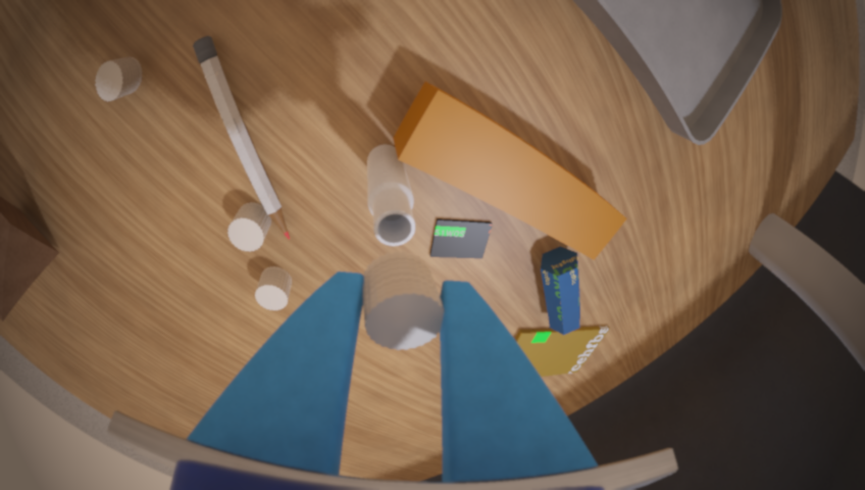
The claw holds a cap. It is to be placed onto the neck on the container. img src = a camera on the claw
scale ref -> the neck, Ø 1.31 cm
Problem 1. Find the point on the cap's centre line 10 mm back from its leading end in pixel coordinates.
(401, 305)
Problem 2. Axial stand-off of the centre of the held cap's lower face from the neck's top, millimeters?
20.1 mm
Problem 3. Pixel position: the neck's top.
(394, 228)
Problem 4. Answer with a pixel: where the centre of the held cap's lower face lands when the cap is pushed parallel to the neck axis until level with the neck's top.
(391, 240)
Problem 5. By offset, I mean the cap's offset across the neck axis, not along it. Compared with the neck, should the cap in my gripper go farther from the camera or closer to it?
It should go closer to the camera.
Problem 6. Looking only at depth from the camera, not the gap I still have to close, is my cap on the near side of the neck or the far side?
It's on the far side.
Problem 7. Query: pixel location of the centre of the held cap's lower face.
(397, 280)
